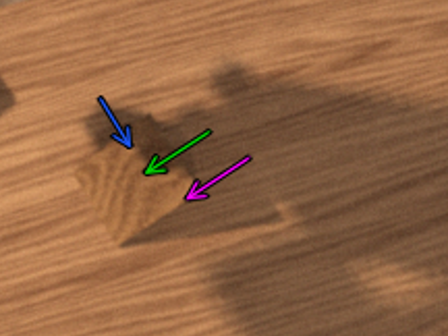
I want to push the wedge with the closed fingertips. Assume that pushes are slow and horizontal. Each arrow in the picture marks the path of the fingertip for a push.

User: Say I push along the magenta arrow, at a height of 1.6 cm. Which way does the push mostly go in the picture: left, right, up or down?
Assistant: left

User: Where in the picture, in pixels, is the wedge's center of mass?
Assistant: (146, 174)

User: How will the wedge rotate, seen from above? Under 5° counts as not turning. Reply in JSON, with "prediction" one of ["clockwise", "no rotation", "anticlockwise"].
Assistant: {"prediction": "clockwise"}
